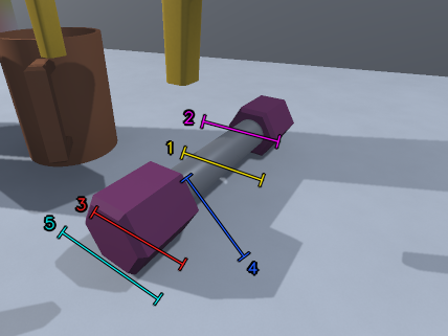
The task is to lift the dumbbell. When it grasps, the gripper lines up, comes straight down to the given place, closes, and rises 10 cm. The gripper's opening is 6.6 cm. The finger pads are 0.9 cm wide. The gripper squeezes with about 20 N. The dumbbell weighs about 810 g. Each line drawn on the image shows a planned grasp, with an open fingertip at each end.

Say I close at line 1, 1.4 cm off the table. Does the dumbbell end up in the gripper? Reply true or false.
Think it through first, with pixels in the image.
Open fingertips: (183, 152) and (261, 180)
Way in: clear.
The fingers overlap it by 1.8 cm from their tips.
Width at the pads: 2.3 cm
Once gripped, the pads press on it head-on.
Weight: about 810 g
Center of mass: (217, 157), 0.1 cm horizontally from the middle of where it's gripped
The pads can hold that.
Answer: true
